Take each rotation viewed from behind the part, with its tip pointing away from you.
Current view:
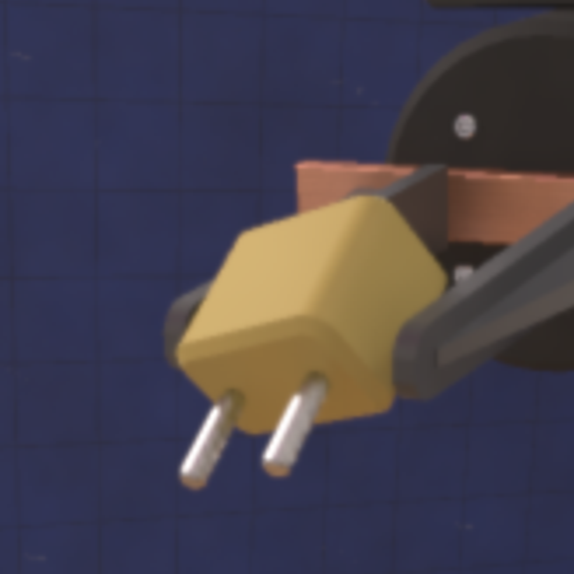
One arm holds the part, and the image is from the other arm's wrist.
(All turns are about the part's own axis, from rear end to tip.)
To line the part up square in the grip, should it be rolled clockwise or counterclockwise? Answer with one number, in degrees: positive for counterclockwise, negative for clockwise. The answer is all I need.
22.1
